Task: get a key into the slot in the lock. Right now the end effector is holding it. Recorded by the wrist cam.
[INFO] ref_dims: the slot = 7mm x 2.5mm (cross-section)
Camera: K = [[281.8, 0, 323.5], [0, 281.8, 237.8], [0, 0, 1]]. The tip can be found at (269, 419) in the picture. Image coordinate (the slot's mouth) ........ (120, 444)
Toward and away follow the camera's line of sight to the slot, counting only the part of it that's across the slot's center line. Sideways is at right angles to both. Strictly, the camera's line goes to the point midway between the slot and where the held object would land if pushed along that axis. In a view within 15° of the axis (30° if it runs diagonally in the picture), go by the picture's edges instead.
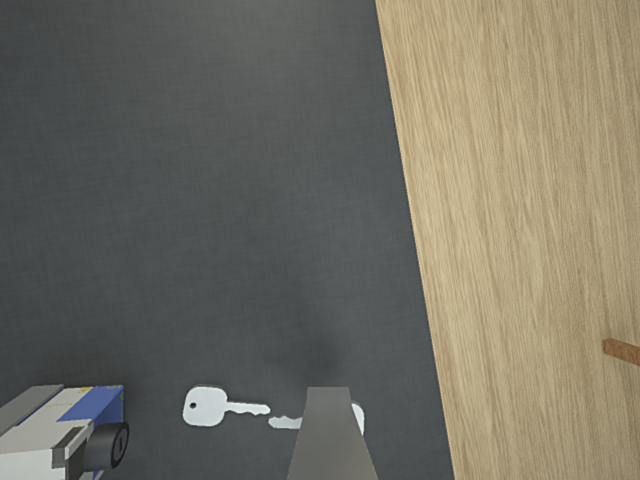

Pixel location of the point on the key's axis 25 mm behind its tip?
(314, 421)
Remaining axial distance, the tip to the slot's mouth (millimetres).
72 mm
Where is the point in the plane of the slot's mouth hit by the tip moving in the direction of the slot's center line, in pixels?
(121, 434)
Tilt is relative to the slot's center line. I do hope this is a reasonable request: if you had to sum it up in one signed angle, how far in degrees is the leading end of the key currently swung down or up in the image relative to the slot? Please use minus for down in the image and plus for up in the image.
+7°
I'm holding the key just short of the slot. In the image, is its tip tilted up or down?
Up
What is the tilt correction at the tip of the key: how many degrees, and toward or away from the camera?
9° toward the camera
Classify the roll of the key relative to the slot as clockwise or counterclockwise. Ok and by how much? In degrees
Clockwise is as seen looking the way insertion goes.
Can't tell exactly from this view: somewhere between 30° clockwise and 3° counterclockwise. A closer look or another angle would help.
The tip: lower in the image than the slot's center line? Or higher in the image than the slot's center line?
Higher
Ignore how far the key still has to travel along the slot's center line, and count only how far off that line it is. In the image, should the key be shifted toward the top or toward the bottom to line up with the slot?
Toward the bottom
